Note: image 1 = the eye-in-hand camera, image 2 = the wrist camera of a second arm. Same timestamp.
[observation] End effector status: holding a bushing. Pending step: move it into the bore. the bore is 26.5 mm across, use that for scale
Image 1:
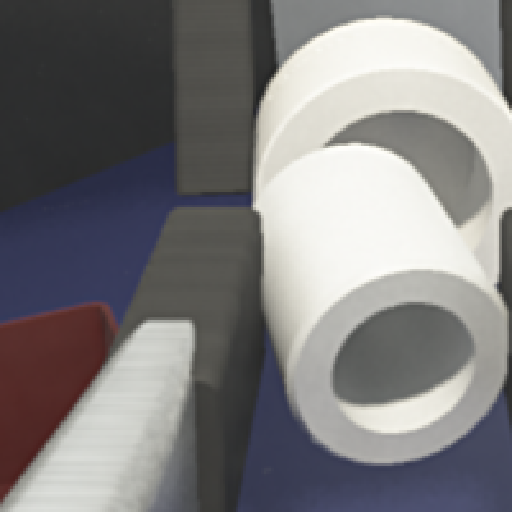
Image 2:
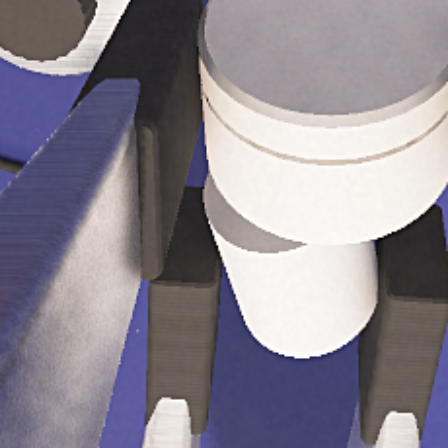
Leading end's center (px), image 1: (342, 235)
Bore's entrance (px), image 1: (397, 201)
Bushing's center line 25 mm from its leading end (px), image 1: (392, 343)
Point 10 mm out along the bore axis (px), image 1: (406, 232)
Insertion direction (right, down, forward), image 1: [-0.10, -0.25, 0.96]
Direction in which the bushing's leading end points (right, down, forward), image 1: [-0.25, -0.30, 0.92]
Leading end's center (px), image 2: (280, 181)
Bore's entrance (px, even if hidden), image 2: (331, 138)
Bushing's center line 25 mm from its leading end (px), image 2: (306, 271)
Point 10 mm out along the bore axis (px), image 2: (331, 182)
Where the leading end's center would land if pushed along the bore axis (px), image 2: (278, 137)
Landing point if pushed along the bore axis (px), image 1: (337, 204)

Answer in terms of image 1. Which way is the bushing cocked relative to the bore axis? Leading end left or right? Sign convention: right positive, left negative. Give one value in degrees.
-8

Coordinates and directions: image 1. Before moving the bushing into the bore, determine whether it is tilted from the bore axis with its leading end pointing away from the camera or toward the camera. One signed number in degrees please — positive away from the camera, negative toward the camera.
-5

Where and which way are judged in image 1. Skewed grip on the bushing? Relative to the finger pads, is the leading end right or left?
Left

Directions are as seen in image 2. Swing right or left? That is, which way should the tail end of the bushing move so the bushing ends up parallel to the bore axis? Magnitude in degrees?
Left, 9°
